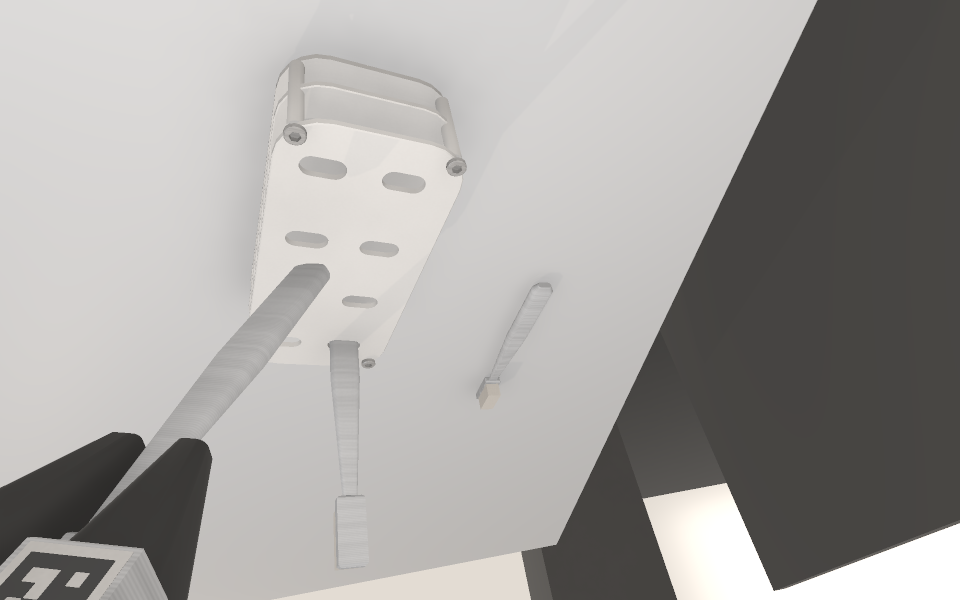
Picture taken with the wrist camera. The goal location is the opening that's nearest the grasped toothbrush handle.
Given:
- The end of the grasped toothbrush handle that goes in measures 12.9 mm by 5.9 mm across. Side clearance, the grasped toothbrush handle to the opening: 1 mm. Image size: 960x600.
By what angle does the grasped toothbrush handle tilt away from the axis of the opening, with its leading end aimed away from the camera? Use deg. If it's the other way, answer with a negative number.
21
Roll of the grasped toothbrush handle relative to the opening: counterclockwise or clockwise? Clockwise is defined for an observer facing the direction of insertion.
counterclockwise
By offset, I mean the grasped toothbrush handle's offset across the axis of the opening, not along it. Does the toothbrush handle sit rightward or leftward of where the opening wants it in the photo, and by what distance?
Rightward, 3 mm
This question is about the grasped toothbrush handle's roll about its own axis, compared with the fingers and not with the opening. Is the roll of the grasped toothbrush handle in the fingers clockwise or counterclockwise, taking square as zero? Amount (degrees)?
0°
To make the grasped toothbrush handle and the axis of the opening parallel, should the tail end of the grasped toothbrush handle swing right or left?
right
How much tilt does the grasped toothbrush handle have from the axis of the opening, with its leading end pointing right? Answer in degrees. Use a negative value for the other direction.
21
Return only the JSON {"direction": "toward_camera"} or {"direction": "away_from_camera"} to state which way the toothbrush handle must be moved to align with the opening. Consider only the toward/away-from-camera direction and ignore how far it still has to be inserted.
{"direction": "away_from_camera"}
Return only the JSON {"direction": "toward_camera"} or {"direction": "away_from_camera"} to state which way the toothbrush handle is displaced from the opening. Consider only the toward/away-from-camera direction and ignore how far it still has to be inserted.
{"direction": "toward_camera"}
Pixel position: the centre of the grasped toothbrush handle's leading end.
[315, 268]
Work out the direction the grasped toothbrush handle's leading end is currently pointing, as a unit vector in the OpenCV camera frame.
[0.11, -0.50, 0.86]
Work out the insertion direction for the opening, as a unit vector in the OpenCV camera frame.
[-0.18, -0.80, 0.58]
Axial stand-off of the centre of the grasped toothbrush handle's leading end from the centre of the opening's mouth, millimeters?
17 mm
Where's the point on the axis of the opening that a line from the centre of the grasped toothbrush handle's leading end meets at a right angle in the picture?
[306, 275]
